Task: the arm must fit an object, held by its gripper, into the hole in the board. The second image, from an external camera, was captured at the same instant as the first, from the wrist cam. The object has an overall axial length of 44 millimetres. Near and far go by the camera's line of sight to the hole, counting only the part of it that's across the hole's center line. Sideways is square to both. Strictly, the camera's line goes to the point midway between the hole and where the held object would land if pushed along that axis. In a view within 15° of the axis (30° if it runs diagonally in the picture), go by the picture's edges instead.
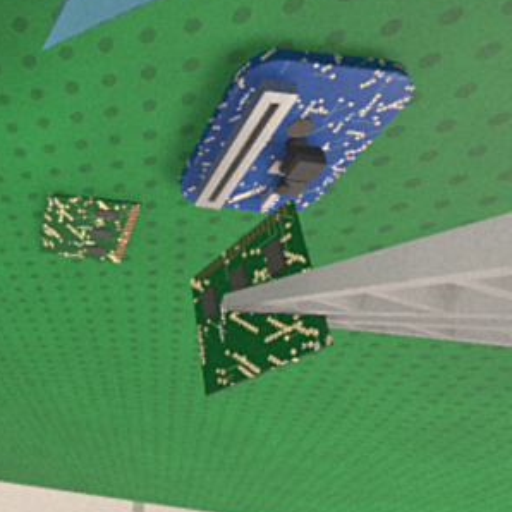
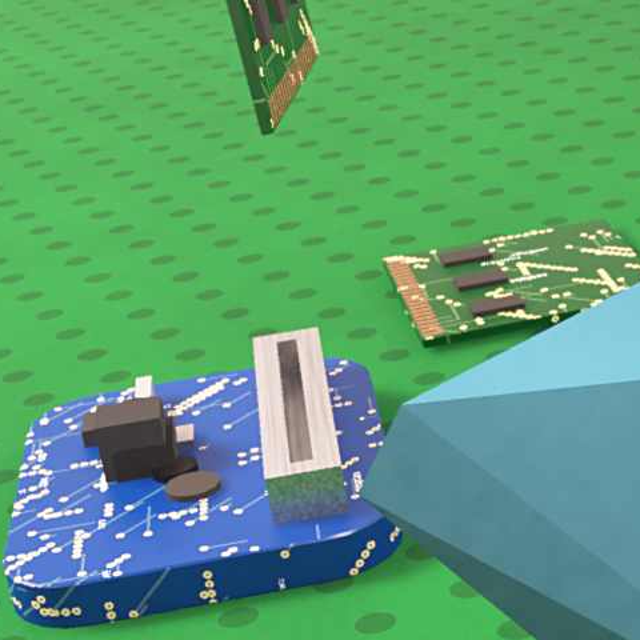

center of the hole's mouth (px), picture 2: (293, 396)
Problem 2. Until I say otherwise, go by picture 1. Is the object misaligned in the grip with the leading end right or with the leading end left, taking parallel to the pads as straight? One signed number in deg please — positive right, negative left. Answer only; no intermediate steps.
-5
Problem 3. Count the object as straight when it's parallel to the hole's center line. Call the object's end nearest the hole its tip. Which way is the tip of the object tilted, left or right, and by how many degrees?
Left, 3 degrees
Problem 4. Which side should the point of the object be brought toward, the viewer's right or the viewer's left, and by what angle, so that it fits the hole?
The viewer's right, 3°
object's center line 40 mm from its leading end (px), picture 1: (257, 362)
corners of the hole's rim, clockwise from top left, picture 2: (276, 342), (296, 338), (313, 459), (289, 463)
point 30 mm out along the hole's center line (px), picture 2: (257, 200)
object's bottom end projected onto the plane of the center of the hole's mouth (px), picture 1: (223, 147)
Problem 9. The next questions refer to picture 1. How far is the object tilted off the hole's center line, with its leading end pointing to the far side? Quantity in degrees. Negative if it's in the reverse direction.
-5
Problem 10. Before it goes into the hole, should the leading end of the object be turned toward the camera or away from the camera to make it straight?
away
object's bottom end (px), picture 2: (292, 93)
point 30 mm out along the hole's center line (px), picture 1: (248, 219)
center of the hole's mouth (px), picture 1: (239, 158)
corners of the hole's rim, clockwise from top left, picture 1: (270, 102), (280, 103), (214, 202), (206, 201)
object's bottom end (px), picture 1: (235, 244)
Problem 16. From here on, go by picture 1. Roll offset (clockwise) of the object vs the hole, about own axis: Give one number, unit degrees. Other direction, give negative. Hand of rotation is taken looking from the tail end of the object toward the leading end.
10
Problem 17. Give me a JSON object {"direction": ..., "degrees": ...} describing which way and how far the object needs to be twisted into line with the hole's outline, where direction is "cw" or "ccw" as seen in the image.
{"direction": "ccw", "degrees": 10}
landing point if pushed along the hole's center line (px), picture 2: (344, 397)
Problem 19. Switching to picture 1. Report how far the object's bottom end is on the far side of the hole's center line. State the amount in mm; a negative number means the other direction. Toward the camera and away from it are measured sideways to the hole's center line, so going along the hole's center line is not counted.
-6.8
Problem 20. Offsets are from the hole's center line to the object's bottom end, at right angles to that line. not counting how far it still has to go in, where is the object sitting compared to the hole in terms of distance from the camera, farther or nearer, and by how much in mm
nearer, 6.8 mm
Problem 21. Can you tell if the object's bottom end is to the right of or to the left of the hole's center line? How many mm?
left, 4.5 mm
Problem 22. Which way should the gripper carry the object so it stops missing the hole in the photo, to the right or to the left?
It should carry it to the right.
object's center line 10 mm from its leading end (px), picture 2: (274, 20)
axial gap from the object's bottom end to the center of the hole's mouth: 45.2 mm
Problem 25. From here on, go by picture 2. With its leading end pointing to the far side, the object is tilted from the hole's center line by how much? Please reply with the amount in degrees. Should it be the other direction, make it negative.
-3
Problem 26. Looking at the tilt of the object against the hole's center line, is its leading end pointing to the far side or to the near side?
near side
